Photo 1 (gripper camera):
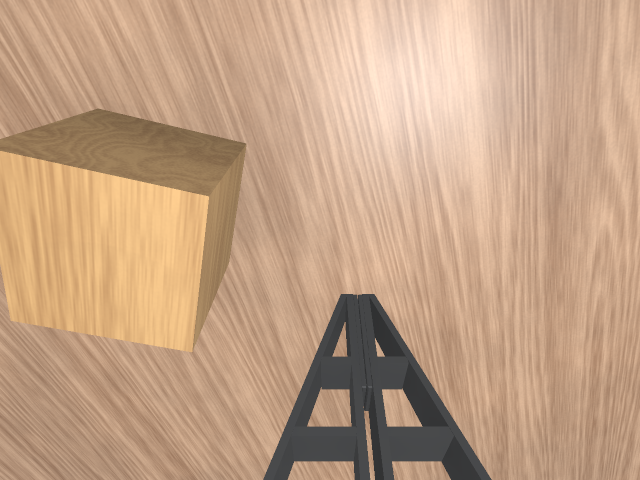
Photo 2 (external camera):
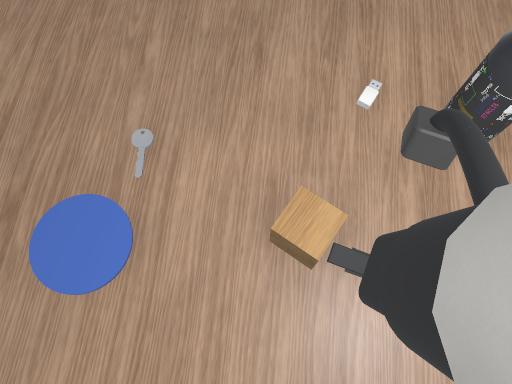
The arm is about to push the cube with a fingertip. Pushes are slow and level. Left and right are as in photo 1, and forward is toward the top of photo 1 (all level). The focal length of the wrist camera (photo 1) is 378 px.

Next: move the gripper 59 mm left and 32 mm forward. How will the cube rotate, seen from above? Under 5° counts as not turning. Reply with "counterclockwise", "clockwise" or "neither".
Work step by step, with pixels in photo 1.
The push goes from [356, 307] to [125, 204].
In photo 1, it goes mostly left.
The center of mass is at [142, 222]. Projected to the push's height, it's at [120, 244].
The push's line passes above the center of mass.
Pushing left, above the center of mass, turns it counterclockwise.
Answer: counterclockwise

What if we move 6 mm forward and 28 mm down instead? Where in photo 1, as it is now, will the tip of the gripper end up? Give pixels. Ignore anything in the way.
[350, 244]

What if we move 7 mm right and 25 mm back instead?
[375, 370]

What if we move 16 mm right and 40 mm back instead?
[398, 401]

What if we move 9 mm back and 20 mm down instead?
[350, 291]

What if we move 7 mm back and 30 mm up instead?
[366, 415]
